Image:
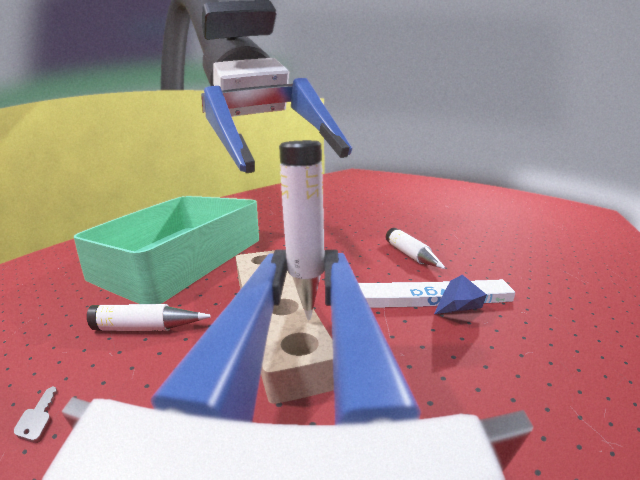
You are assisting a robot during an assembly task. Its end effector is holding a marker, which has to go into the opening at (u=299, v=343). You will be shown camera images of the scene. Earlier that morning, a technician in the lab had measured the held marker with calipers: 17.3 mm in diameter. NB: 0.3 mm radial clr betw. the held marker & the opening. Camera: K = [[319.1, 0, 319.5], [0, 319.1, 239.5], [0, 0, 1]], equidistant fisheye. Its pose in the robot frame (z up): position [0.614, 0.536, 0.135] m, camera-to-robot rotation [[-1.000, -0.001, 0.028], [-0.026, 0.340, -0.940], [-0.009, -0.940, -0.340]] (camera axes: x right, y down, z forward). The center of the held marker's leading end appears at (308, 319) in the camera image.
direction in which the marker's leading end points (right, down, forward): [0.03, 0.92, 0.40]
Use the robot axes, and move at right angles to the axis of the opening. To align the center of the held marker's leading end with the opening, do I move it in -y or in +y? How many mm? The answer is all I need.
+y, 17 mm
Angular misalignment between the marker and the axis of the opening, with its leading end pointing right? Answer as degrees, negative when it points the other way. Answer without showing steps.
1
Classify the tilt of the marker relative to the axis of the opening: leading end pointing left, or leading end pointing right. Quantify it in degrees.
right, 1°
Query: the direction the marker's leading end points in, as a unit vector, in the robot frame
[-0.02, -0.06, -1.00]
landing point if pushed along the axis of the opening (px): (309, 323)
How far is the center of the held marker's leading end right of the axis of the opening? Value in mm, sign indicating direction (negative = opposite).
5
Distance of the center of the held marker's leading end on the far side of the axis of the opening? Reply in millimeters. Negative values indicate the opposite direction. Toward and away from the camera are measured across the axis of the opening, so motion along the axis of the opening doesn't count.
17
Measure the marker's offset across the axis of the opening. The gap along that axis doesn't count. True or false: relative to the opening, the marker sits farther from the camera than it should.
True
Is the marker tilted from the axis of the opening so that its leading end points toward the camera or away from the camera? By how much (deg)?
away, 3°
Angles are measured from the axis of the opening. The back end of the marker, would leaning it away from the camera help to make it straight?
Yes
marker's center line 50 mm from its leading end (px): (304, 228)
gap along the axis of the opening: 3 mm
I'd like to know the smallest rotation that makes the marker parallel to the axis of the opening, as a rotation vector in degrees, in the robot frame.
[4, -1, 0]
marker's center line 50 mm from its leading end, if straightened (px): (306, 225)
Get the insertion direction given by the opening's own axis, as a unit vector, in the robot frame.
[0.00, 0.00, -1.00]
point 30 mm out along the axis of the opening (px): (296, 288)
